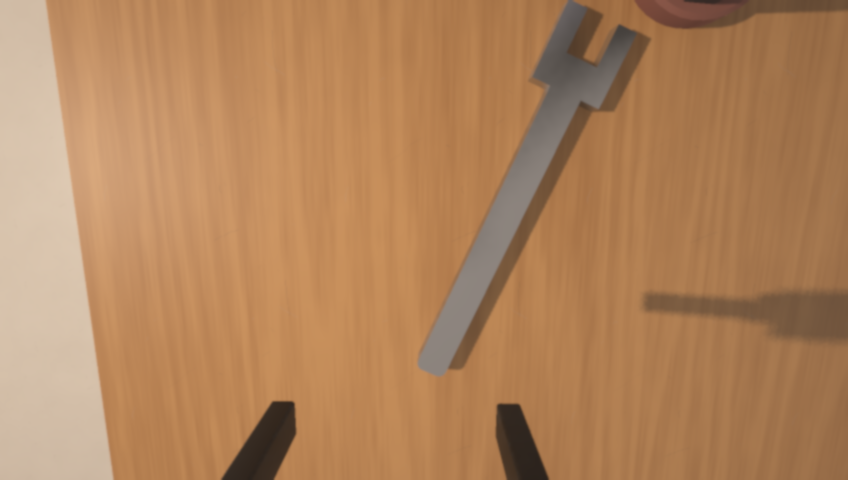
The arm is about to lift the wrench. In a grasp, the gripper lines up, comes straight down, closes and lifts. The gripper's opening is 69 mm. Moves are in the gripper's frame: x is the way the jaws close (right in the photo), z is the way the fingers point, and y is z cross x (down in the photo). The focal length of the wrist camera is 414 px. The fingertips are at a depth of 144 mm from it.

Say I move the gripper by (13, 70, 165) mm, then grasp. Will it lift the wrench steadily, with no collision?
No

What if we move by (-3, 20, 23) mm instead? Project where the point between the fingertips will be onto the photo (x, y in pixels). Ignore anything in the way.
(393, 427)

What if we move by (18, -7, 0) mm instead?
(449, 399)

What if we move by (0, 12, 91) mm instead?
(407, 342)

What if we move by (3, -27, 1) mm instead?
(405, 342)

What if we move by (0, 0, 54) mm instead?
(404, 350)

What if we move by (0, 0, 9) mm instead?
(397, 402)

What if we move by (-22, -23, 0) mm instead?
(330, 353)

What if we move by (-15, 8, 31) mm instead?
(366, 390)
